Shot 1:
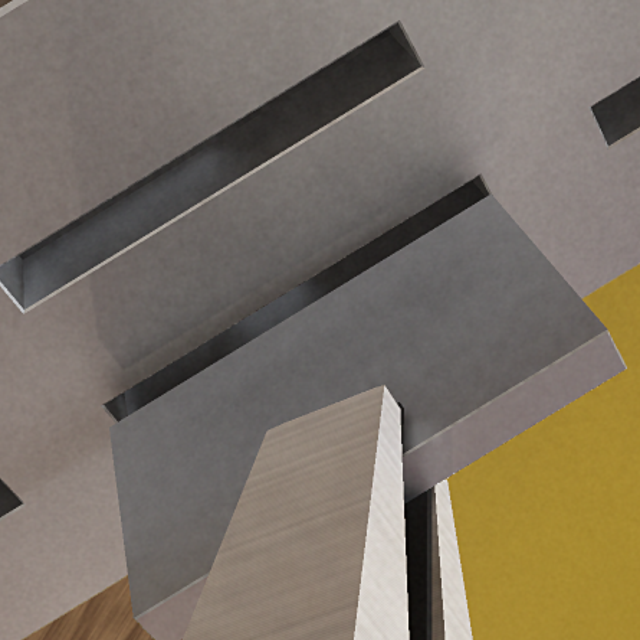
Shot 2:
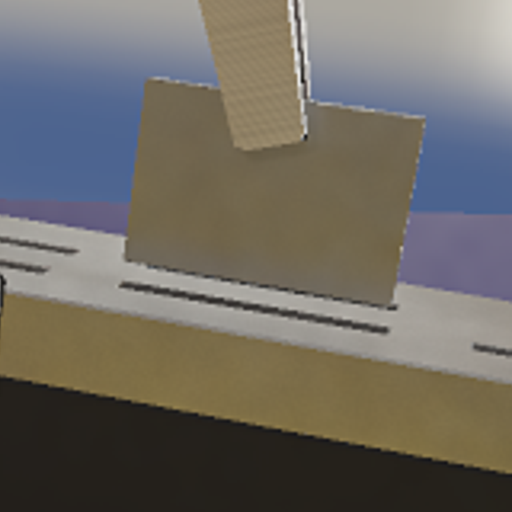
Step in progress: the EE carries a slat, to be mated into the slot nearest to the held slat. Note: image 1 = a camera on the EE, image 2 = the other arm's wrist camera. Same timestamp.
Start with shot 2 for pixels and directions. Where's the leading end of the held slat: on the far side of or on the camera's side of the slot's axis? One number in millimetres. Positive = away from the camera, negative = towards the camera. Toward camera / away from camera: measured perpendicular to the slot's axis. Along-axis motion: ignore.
0.3

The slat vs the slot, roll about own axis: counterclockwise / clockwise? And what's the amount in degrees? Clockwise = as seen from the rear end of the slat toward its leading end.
0°

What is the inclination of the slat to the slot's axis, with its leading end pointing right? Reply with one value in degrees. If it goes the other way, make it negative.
0

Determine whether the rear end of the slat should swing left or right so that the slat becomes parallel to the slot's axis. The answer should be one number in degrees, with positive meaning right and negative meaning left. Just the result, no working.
0

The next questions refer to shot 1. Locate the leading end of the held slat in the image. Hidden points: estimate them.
(310, 326)

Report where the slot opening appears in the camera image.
(303, 309)

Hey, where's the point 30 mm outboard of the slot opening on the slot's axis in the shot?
(357, 433)

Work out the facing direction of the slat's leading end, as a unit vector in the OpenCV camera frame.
[-0.28, -0.47, 0.84]

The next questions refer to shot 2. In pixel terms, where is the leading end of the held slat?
(256, 281)

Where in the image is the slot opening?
(252, 307)

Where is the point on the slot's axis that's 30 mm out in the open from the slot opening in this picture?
(274, 159)

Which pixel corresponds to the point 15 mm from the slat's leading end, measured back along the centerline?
(267, 208)

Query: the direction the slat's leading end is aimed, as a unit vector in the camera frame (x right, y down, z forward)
[-0.12, 0.95, 0.29]

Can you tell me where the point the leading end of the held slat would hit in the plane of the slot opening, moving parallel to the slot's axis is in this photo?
(252, 306)

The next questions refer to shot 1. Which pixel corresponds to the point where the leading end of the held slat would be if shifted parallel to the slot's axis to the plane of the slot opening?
(302, 307)

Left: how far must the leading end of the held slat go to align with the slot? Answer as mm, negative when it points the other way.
-0.1

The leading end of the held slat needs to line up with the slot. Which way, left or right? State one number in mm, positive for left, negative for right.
-0.1

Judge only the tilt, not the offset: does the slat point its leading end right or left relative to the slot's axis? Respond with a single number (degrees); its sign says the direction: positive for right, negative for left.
0
